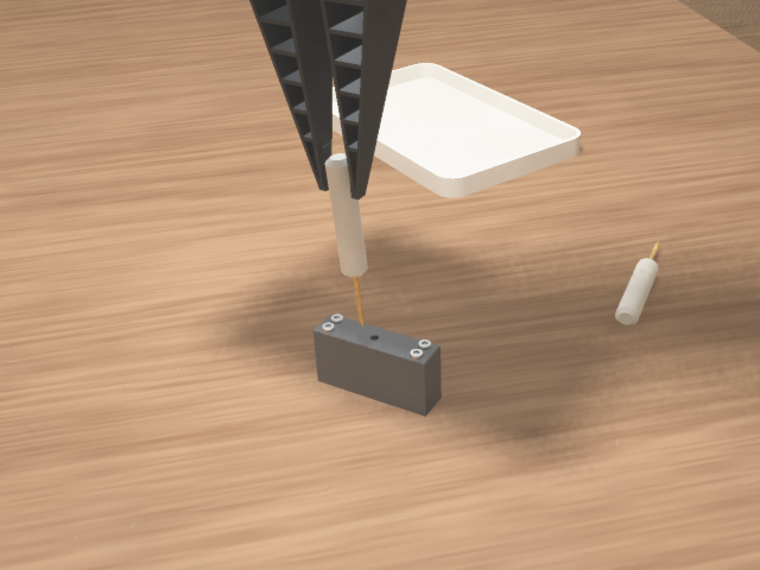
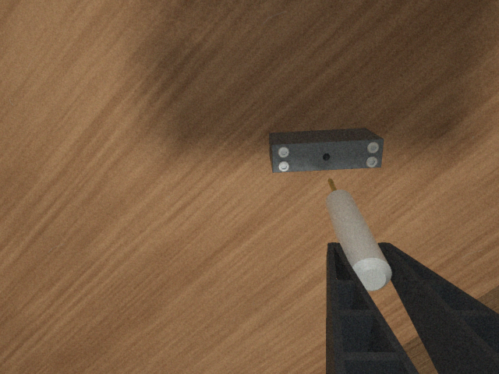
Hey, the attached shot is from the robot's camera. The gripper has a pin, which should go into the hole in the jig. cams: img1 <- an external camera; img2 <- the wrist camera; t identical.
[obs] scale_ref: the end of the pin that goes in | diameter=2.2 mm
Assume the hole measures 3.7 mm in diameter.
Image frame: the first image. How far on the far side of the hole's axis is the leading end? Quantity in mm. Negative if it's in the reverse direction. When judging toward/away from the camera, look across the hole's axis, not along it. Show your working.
The first image: leading end at (362, 327), hole at (374, 337)
The second image: leading end at (329, 178), hole at (326, 157)
Let g be the gap along the axis, d the offset away from the first image's camera, and s the offset to the right in the first image
s ≈ -4.5 mm
In the first image it looks 4.6 mm out along the axis: 0.82 g + 0.58 d = 4.6
In the second image it looks 8.8 mm out along the axis: 0.36 g - 0.93 d + 0.06 s = 8.8
Solving: g = 9.8 mm, d = -6.0 mm
Final answer: -6.0

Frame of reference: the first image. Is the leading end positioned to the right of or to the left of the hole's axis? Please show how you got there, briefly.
Leading end at (362, 327), hole at (374, 337)
Gap along the axis ≈ 9.9 mm
Pushed straight in, it lands at (364, 346)
Its miss has a component of 10.8 px left
Scale that way ≈ 2.39 px/mm
Offset = 10.8 / 2.39 = 4.5 mm
Final answer: left

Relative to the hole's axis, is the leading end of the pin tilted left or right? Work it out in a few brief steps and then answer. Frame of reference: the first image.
Leading end at (362, 327)
50 mm back along its center line: (347, 218)
If it were straight, that would be at (355, 219)
The difference has a component of 8.3 px left
At about 2.6 px/mm, that's 8.3 / 2.6 = 3.2 mm
Its tail end leans asin(3.2 / 50) = 4° that way, so its leading end points right
Final answer: right

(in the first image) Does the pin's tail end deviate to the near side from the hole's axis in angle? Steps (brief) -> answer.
Leading end at (362, 327)
50 mm back along its center line: (347, 218)
If it were straight, that would be at (355, 219)
The difference has a component of 2.7 px to the far side
At about 1.24 px/mm, that's 2.7 / 1.24 = 2.2 mm
Its tail end leans asin(2.2 / 50) = 3° that way, so its leading end points to the near side
Final answer: no
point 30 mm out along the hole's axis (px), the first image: (370, 277)
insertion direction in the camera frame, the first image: [0.05, 0.84, 0.53]
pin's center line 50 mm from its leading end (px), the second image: (351, 230)
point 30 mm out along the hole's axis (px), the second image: (342, 178)
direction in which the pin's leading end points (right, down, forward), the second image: [0.08, -0.37, 0.93]
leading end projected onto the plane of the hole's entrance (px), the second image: (324, 171)

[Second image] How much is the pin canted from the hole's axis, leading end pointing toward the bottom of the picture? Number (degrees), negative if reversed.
0

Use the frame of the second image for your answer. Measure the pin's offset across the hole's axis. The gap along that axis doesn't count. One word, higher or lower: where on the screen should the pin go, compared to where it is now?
higher

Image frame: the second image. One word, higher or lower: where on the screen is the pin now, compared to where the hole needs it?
lower
